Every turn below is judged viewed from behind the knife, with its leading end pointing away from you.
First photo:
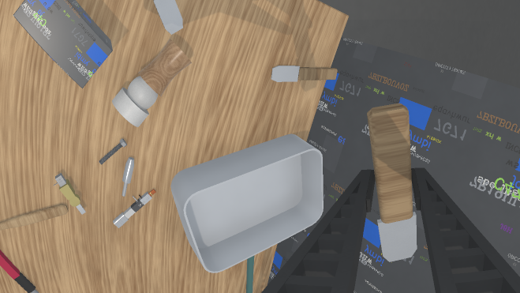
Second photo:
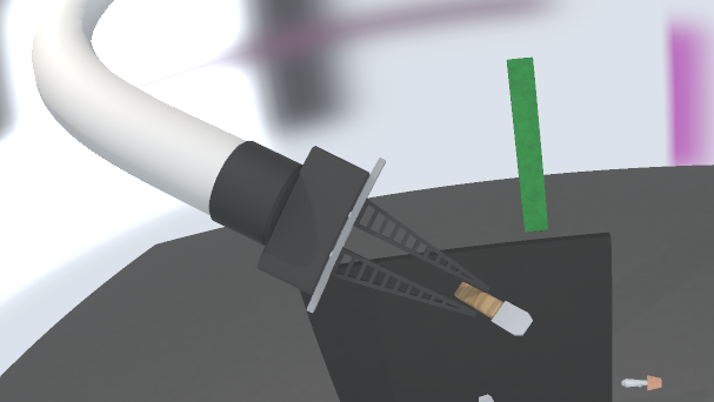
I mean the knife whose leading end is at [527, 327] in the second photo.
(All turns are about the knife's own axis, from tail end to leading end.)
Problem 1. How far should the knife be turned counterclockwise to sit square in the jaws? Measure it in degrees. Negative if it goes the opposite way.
-12
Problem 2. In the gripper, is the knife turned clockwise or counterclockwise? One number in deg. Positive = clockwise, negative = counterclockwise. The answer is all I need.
-12
